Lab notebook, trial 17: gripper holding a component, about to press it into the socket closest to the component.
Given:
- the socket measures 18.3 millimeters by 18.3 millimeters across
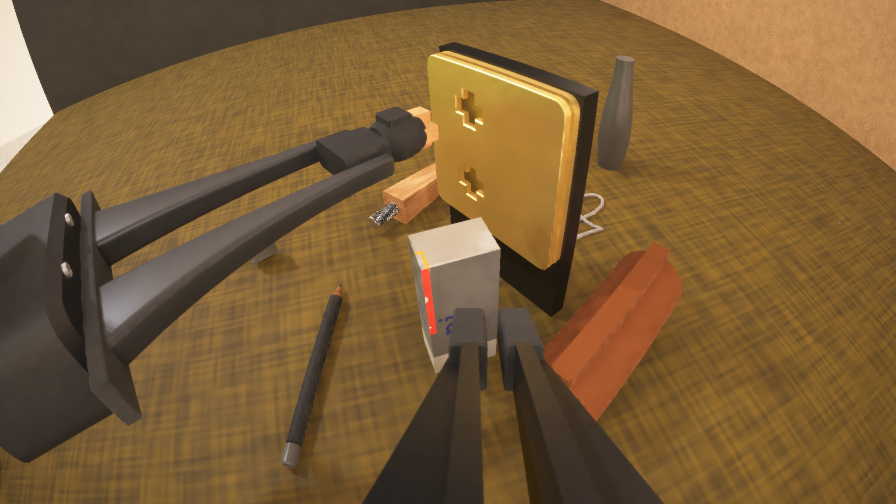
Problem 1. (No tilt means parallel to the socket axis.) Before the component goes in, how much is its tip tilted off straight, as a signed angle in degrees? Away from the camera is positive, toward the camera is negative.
+3°

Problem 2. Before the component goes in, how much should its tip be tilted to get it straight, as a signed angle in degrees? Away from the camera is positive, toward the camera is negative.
-3°

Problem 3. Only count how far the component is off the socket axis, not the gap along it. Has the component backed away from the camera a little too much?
Yes

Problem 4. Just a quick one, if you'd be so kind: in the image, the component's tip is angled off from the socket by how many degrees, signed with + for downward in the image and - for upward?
+2°
